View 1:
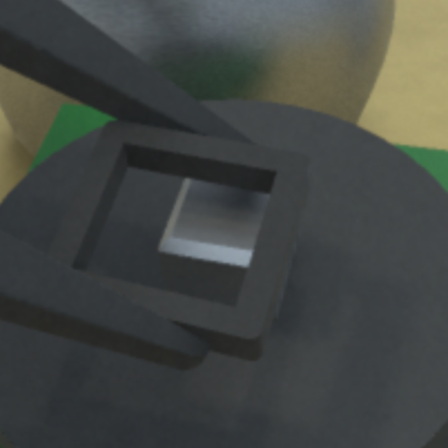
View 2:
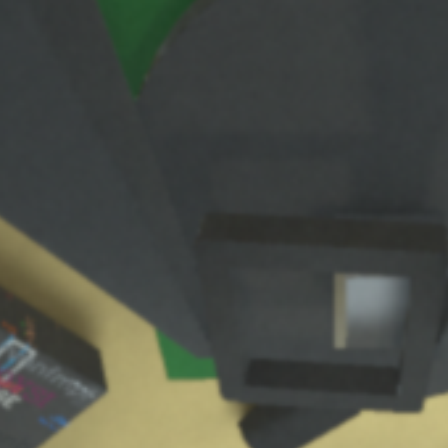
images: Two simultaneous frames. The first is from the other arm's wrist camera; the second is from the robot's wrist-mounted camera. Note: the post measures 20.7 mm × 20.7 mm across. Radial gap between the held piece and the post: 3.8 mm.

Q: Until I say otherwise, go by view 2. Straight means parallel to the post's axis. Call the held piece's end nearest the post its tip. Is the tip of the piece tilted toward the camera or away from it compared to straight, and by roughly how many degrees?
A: Toward the camera, 3°
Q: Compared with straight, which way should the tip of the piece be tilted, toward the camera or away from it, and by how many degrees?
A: Away from the camera, 3°
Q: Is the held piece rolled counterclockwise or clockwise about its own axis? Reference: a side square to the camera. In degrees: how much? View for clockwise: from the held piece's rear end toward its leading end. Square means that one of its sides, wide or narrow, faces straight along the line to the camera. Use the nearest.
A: 5 deg counterclockwise
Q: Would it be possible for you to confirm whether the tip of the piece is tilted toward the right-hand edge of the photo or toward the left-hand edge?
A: It is tilted toward the right-hand edge.
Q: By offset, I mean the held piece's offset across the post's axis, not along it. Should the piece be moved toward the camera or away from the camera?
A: away from the camera
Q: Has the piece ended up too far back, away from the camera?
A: No
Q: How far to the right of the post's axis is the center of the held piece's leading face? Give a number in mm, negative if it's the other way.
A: -12.0
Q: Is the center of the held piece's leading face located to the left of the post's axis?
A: yes
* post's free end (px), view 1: (226, 210)
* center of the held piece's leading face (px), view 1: (179, 243)
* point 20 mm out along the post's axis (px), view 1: (215, 132)
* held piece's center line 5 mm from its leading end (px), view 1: (176, 226)
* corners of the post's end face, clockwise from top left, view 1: (194, 171), (281, 183), (261, 252), (169, 237)
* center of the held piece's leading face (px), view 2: (324, 308)
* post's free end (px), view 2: (391, 314)
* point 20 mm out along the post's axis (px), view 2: (399, 395)
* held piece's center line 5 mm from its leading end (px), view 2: (321, 328)
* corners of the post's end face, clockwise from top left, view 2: (346, 278), (443, 277), (433, 347), (345, 348)
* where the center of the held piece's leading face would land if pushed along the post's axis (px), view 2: (324, 294)
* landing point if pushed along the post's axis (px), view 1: (181, 256)
